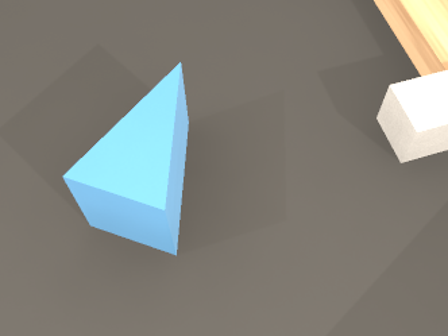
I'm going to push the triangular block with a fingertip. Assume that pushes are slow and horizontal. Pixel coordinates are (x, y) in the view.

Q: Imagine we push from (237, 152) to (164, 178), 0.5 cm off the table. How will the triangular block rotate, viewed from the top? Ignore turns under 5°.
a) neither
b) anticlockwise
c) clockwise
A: b
